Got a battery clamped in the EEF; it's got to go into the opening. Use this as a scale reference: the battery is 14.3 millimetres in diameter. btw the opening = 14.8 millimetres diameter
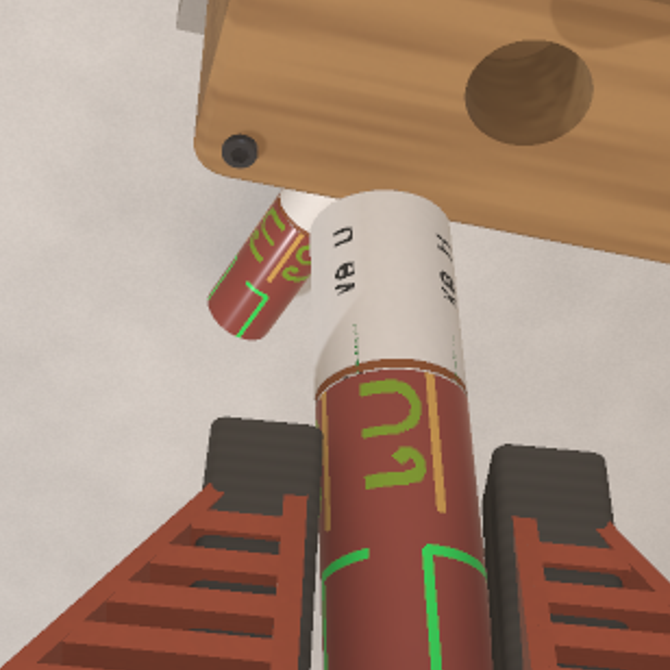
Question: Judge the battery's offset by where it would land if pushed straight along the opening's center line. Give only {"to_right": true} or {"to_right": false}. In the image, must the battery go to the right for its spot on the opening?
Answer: {"to_right": true}
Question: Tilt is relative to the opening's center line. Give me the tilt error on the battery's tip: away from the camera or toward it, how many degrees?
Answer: Toward the camera, 15°
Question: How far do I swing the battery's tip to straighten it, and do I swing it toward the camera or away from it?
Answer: 15°, away from the camera
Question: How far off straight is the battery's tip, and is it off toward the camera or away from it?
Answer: 15°, toward the camera
